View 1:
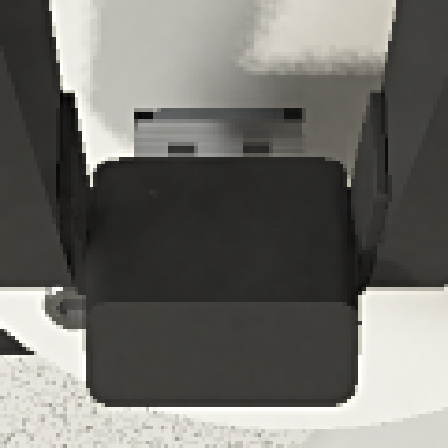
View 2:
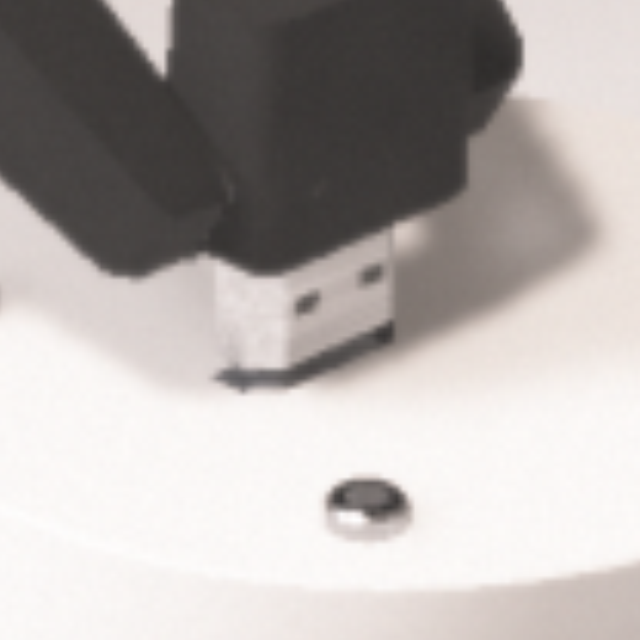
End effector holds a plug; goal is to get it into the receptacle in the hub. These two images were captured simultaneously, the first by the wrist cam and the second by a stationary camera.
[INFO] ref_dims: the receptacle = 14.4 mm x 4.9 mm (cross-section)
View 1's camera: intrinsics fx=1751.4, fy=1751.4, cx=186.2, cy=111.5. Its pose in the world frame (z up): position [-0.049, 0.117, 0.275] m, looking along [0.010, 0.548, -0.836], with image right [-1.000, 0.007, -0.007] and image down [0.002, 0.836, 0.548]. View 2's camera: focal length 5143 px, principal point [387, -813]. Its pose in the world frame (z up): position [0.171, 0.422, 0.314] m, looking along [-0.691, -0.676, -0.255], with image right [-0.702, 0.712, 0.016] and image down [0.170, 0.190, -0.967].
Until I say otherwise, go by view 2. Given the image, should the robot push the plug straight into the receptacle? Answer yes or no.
Yes. It's lined up and straight, so push it straight in.

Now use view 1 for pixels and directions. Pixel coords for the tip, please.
[218, 142]

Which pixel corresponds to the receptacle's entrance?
[218, 133]

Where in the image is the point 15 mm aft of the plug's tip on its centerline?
[220, 252]

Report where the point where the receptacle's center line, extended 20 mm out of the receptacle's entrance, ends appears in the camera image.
[220, 280]

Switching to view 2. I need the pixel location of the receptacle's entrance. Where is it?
[313, 353]

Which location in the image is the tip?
[314, 336]

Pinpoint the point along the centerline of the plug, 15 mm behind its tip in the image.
[318, 130]

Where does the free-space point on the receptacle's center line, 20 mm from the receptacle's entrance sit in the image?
[317, 77]

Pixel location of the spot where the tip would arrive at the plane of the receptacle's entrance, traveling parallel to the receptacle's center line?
[313, 353]

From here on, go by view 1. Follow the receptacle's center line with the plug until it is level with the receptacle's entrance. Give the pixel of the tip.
[218, 133]

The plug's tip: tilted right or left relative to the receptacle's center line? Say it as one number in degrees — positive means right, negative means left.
0
